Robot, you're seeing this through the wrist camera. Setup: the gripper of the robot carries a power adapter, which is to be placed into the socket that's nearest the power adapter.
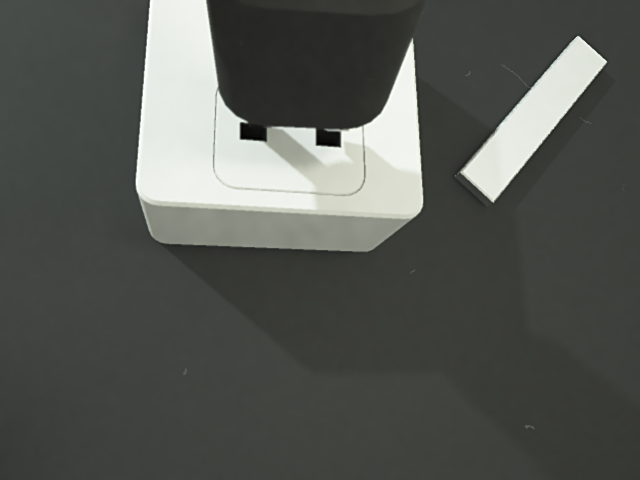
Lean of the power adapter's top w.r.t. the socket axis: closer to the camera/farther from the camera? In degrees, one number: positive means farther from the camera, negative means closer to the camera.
0.4

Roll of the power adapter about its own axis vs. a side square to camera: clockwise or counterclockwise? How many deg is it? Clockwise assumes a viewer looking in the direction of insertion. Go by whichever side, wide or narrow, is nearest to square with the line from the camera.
5.5° counterclockwise

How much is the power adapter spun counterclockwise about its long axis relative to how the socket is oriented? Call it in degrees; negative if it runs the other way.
-0.9

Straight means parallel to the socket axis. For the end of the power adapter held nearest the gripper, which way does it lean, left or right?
left

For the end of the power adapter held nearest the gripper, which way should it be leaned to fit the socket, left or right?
right

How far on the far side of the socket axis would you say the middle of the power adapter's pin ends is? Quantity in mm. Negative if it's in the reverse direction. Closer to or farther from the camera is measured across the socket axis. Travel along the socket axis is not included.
2.6

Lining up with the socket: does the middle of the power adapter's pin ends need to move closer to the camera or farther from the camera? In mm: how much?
2.6 mm closer
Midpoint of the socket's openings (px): (291, 135)
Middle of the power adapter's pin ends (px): (299, 124)
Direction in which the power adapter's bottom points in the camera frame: [-0.09, 0.30, 0.95]
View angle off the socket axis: 27.2°
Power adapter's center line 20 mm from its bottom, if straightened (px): (313, 87)
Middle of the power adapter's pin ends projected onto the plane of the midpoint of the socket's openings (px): (297, 129)
